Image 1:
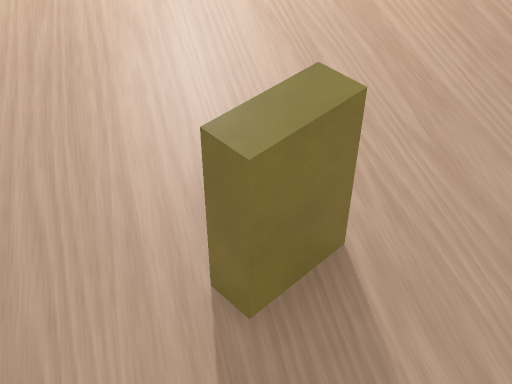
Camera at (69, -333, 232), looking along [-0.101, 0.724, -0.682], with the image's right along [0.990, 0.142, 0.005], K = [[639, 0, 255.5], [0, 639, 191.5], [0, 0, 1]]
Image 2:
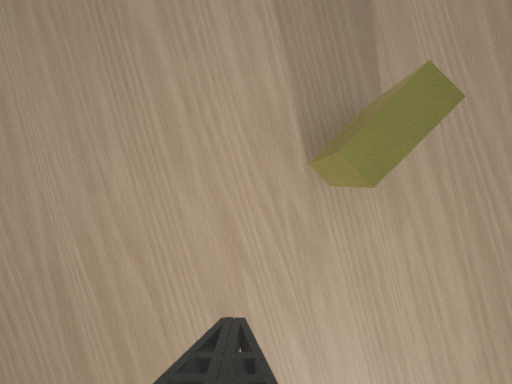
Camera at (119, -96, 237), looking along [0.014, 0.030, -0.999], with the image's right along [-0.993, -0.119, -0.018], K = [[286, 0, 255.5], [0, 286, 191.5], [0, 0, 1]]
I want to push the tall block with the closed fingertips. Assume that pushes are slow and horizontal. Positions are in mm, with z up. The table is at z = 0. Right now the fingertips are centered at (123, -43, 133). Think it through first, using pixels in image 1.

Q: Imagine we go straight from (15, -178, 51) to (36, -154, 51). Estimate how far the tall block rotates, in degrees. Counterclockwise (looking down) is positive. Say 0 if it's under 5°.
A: Center of mass: (282, 194)
Path: (170, 252) to (236, 213)
The line of the push goes through the center of mass.
That leaves almost no lever to turn it.
Answer: 0
